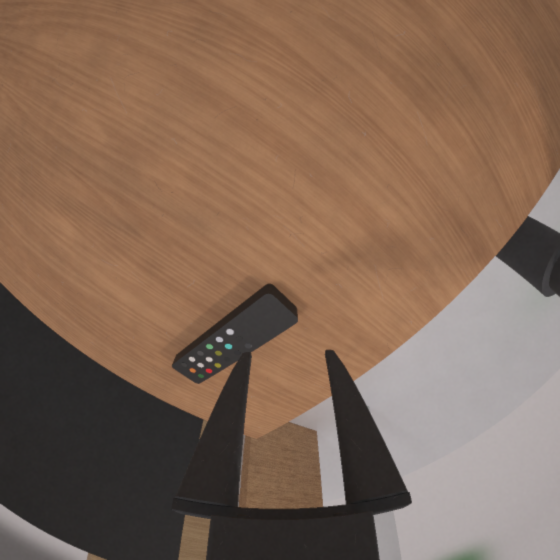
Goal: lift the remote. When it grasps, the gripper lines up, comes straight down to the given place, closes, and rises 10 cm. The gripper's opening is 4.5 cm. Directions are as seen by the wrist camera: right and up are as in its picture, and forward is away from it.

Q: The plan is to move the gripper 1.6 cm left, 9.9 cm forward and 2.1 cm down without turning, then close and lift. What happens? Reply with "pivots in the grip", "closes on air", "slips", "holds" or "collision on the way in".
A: collision on the way in

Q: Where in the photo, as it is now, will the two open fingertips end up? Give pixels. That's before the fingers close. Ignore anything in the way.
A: (246, 346) and (291, 345)

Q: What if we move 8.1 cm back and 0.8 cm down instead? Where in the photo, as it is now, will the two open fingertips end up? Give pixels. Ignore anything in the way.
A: (226, 443) and (363, 439)

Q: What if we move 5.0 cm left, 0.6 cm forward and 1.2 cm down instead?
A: (180, 365) and (244, 367)
